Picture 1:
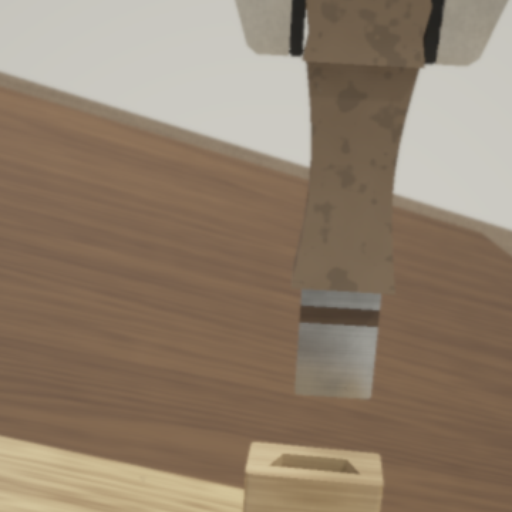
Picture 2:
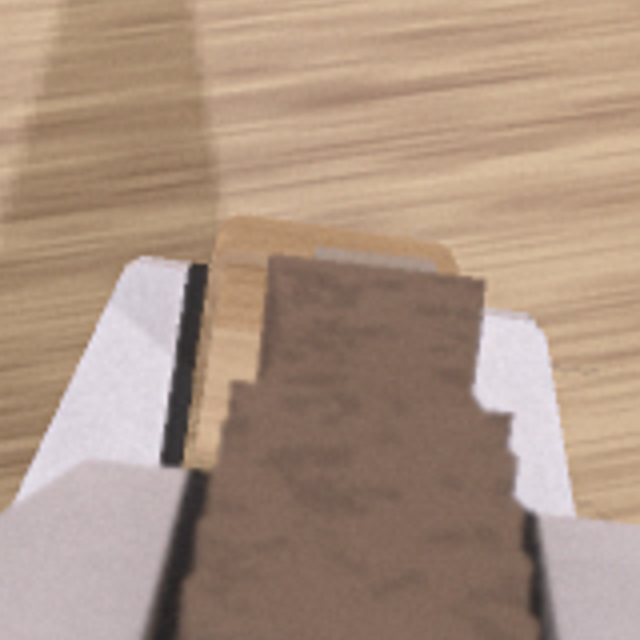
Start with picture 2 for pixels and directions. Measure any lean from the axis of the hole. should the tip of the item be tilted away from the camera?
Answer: yes

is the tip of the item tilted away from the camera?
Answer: no

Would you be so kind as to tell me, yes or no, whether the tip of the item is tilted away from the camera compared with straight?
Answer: No

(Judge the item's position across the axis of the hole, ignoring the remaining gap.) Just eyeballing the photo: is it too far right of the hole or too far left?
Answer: It's too far right.

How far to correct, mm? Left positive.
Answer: 3.7 mm

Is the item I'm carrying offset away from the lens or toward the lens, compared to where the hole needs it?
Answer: It's offset toward the lens.
